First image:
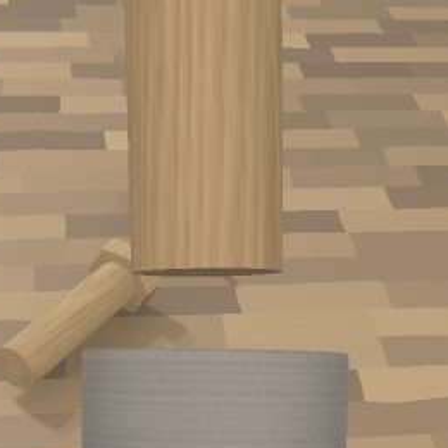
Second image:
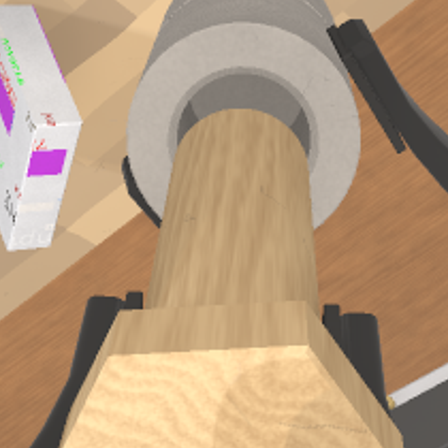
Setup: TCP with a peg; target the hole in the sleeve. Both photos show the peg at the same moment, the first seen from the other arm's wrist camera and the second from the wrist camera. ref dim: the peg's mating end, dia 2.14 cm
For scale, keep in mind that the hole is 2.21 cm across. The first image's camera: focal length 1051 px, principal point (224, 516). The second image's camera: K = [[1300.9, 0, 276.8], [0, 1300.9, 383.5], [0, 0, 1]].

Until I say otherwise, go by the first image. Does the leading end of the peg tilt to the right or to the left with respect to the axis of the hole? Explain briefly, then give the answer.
Leading end at (207, 272)
30 mm back along its center line: (204, 48)
If it were straight, that would be at (210, 50)
The difference has a component of 6.2 px to the left
At about 7.27 px/mm, that's 6.2 / 7.27 = 0.9 mm
Its back end leans asin(0.9 / 30) = 2° that way, so its leading end points to the right
Final answer: right
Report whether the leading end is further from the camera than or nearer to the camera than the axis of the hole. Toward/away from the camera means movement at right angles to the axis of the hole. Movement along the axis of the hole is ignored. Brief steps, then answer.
The first image: leading end at (207, 272), hole at (215, 351)
The second image: leading end at (240, 174), hole at (243, 142)
Let g be the gap along the axis, d the offset away from the first image's camera, and s the offset to the right in the first image
s ≈ -1.4 mm
In the first image it looks 11.1 mm out along the axis: 1.0 g - 0.02 d = 11.1
In the second image it looks 5.0 mm out along the axis: 0.27 g - 0.79 d - 0.56 s = 5.0
Solving: g = 11.1 mm, d = -1.6 mm
Final answer: nearer
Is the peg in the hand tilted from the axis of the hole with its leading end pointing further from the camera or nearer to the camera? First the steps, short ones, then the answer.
Leading end at (207, 272)
30 mm back along its center line: (204, 48)
If it were straight, that would be at (210, 50)
The difference has a component of 2.7 px nearer to the camera
At about 2.24 px/mm, that's 2.7 / 2.24 = 1.2 mm
Its back end leans asin(1.2 / 30) = 2° that way, so its leading end points further from the camera
Final answer: further
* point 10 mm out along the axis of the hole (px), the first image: (216, 281)
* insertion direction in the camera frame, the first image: [-0.02, 0.99, 0.13]
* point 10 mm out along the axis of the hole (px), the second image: (242, 159)
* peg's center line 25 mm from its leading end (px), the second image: (237, 235)
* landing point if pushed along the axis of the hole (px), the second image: (241, 155)
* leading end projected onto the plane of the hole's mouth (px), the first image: (205, 351)
